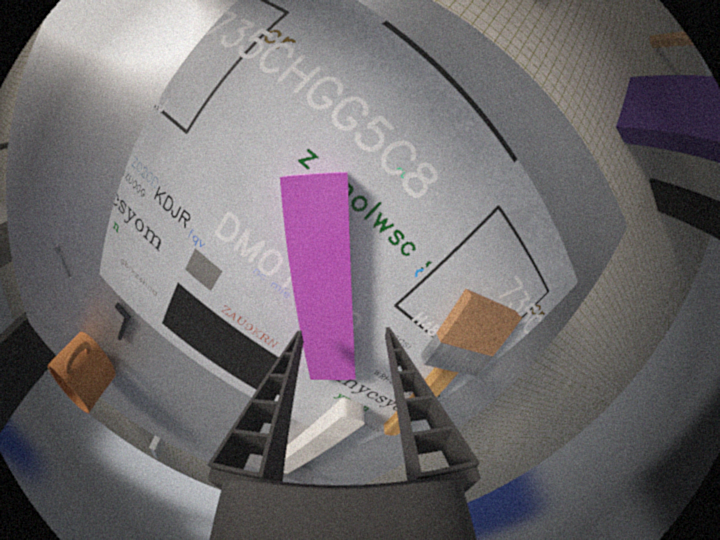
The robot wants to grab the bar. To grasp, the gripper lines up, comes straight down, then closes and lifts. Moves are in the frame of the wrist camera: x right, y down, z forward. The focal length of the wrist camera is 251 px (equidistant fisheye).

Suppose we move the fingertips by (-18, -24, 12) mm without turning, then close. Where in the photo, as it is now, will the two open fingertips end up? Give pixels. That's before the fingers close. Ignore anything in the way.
(281, 297) and (357, 295)

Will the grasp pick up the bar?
Yes.

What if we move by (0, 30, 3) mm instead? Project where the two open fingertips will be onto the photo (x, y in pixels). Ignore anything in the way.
(306, 376) and (383, 373)

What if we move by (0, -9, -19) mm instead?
(295, 328) and (388, 325)

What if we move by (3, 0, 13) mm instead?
(310, 331) and (387, 328)
